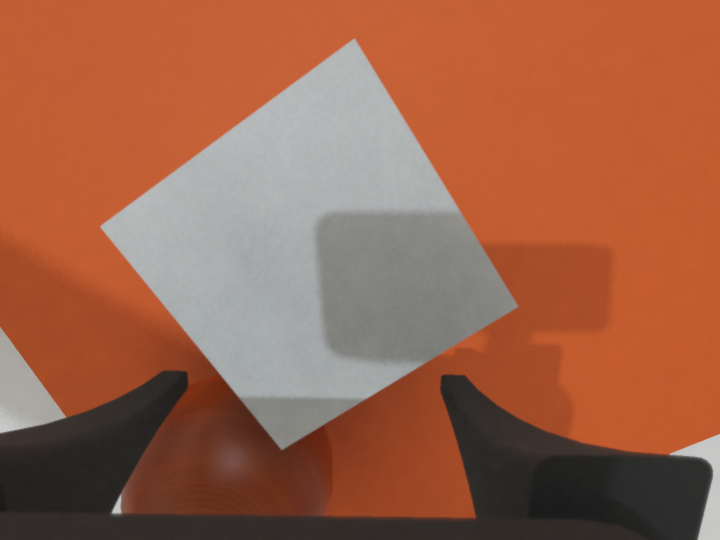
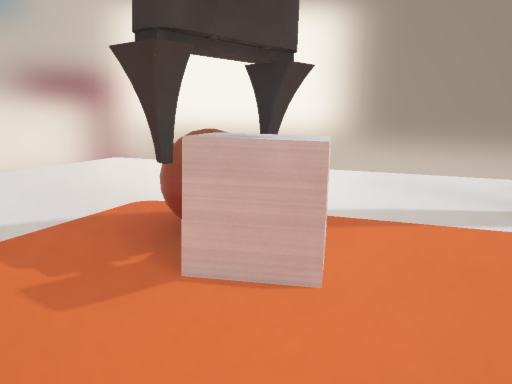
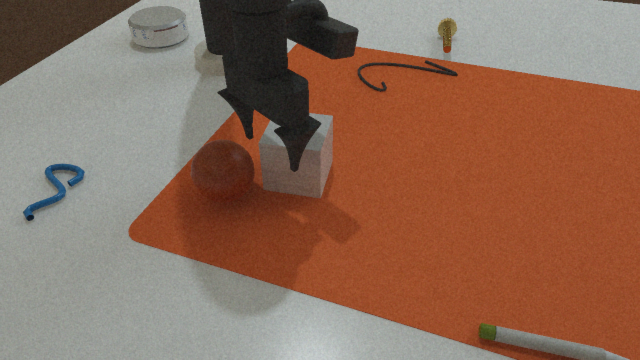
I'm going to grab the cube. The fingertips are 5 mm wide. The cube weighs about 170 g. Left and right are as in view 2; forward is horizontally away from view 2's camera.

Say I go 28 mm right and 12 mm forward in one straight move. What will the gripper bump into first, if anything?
The cube
